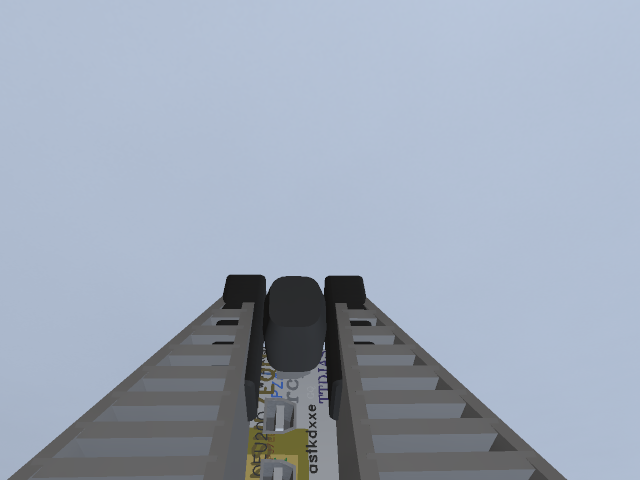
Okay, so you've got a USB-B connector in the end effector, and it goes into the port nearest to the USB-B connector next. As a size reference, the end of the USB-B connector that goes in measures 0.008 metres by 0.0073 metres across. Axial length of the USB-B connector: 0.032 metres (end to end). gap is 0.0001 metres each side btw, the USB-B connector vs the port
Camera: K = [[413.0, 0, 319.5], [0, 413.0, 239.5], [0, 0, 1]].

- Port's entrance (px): [280, 415]
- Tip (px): [294, 361]
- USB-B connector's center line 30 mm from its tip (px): [295, 305]
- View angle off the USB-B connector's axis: 17 deg
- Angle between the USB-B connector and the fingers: 69 deg
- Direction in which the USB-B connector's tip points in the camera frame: [-0.06, 0.56, 0.83]
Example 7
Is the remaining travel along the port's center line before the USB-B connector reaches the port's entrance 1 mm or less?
No
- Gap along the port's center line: 30 mm
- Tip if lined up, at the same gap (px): [290, 362]
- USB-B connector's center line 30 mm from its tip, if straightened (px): [310, 277]
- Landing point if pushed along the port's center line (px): [283, 414]
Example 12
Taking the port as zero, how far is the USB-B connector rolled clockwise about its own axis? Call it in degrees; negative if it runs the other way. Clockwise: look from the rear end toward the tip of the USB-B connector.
0
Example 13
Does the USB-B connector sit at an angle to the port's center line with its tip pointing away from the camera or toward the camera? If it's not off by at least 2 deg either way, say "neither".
Away
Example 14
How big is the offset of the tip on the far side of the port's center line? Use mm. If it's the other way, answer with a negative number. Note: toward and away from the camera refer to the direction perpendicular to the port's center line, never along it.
0
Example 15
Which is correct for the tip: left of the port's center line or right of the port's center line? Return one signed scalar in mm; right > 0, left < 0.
+1
